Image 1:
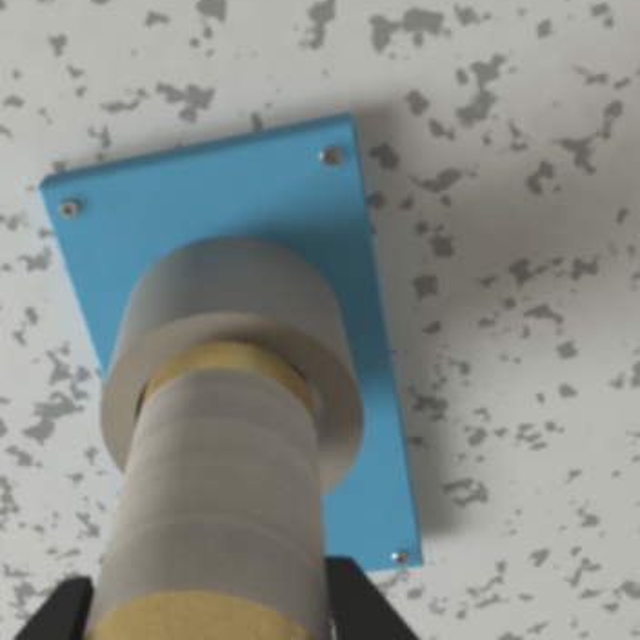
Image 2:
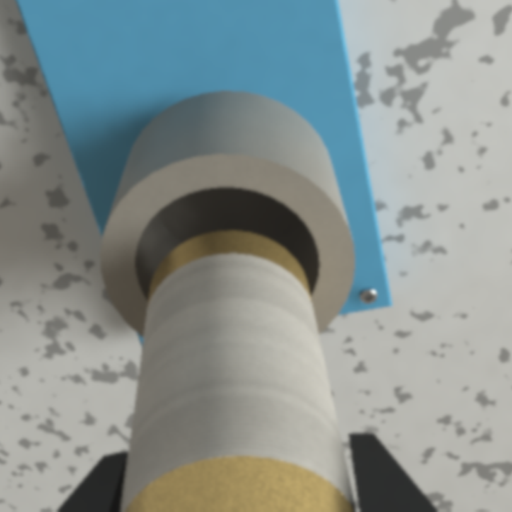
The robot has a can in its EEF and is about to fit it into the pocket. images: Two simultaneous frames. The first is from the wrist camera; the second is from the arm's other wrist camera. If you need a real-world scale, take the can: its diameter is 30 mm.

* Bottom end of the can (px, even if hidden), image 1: [228, 405]
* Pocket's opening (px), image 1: [230, 425]
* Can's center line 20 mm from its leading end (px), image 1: [221, 490]
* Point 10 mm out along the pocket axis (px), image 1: [229, 465]
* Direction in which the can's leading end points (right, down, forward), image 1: [0.11, -0.41, 0.91]
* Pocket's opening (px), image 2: [226, 267]
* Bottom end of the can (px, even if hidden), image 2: [228, 291]
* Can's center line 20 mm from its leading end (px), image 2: [231, 369]
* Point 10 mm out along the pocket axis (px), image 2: [226, 302]
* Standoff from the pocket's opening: 1 mm
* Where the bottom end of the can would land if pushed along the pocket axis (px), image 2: [228, 289]
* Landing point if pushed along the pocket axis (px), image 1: [228, 402]
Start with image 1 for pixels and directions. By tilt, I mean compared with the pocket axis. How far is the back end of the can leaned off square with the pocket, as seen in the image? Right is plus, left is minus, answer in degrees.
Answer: -2°
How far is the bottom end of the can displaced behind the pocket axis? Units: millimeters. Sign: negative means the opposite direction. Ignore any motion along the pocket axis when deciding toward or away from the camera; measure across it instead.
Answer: -5
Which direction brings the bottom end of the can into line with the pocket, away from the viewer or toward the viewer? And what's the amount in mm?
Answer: Away, 5 mm
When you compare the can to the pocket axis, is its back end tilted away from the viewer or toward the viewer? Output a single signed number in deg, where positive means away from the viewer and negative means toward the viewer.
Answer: 1
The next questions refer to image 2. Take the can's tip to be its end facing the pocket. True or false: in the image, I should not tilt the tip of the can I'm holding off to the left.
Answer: True
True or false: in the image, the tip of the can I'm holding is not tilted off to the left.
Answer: False
